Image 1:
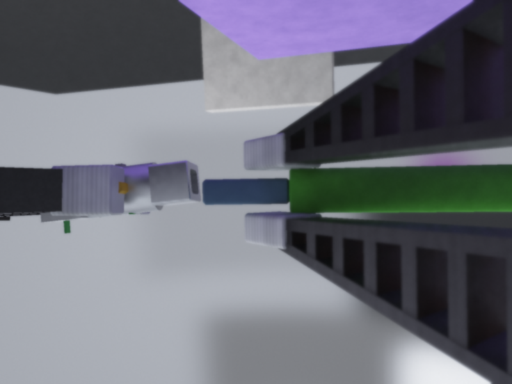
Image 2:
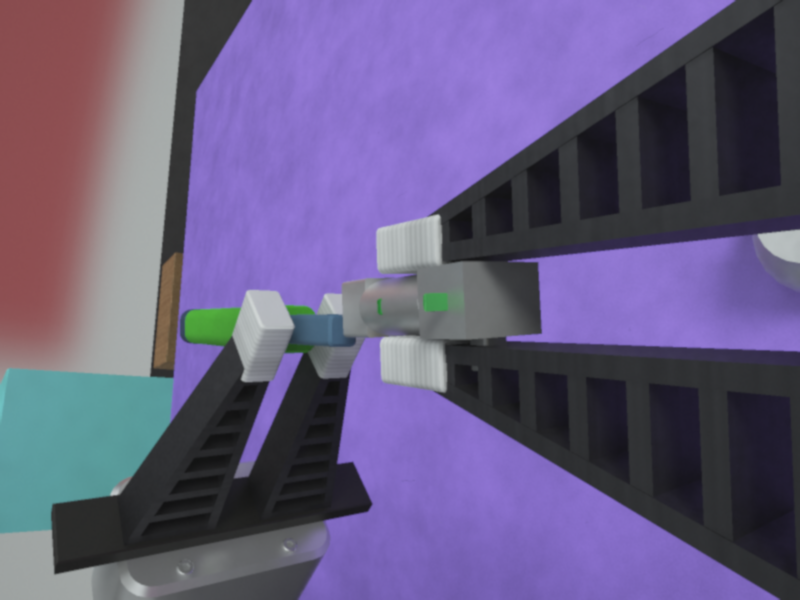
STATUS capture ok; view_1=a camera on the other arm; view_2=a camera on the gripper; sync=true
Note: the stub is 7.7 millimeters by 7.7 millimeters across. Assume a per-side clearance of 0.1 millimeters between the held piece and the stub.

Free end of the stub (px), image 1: (204, 192)
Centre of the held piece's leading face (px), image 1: (194, 181)
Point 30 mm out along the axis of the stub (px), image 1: (111, 193)
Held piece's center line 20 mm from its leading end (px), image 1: (135, 188)
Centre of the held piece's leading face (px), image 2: (366, 308)
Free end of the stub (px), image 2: (343, 330)
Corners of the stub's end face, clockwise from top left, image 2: (332, 317), (355, 317), (355, 343), (331, 344)
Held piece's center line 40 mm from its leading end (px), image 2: (467, 301)
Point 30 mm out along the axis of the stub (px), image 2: (420, 332)
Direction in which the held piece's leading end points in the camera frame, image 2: [-0.49, 0.04, 0.87]
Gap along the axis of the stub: 4.6 mm
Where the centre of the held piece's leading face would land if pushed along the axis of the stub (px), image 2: (356, 309)
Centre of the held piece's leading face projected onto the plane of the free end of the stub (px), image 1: (208, 181)
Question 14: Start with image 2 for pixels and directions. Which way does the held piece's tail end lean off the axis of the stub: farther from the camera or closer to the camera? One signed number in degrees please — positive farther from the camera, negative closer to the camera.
-6
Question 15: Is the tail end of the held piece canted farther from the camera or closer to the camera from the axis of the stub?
Closer
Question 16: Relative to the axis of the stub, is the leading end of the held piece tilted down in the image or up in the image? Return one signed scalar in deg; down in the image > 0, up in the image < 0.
1
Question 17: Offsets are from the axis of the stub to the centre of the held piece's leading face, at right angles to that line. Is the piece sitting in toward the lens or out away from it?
out
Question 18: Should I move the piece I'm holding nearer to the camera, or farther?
I should move it nearer.
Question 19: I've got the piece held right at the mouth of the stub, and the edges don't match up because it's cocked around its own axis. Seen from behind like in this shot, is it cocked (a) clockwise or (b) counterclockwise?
b
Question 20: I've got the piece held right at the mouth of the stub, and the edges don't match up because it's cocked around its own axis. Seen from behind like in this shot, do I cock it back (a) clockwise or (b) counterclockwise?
a
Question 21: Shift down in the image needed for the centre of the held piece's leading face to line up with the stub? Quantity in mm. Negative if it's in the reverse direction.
5.1
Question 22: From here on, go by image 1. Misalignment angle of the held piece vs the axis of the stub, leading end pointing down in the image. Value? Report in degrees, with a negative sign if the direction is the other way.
-6
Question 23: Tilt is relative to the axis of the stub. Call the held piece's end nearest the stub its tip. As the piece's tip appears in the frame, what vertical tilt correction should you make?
Tip tilted down
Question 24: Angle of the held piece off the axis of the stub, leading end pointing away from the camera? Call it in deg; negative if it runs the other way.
-1
